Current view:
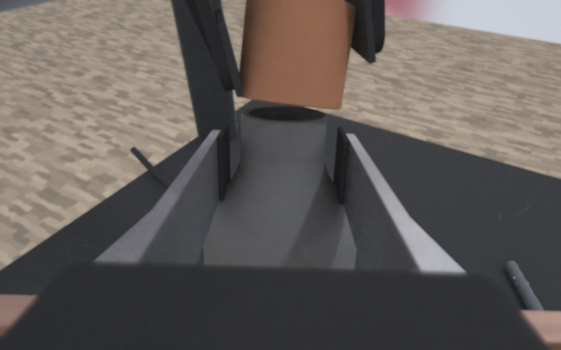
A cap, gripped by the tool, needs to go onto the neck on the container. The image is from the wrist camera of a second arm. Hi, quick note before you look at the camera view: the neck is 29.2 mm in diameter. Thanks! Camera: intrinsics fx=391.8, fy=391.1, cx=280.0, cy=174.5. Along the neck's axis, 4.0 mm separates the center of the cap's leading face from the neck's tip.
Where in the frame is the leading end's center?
[289, 102]
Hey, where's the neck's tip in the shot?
[283, 113]
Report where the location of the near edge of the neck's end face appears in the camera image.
[283, 121]
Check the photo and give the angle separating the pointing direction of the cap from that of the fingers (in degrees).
28
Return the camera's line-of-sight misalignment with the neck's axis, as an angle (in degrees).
79
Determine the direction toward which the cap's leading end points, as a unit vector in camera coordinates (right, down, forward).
[-0.12, 0.97, 0.22]
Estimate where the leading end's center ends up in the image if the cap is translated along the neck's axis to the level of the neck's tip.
[288, 114]
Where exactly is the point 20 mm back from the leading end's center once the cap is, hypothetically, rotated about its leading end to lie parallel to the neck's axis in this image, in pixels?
[291, 38]
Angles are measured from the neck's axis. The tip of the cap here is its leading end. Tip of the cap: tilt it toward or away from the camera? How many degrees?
Away, 7°
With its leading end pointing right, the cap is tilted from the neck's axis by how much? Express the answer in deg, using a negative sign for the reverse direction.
-5
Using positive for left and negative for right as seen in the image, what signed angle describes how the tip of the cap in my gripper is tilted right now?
5°
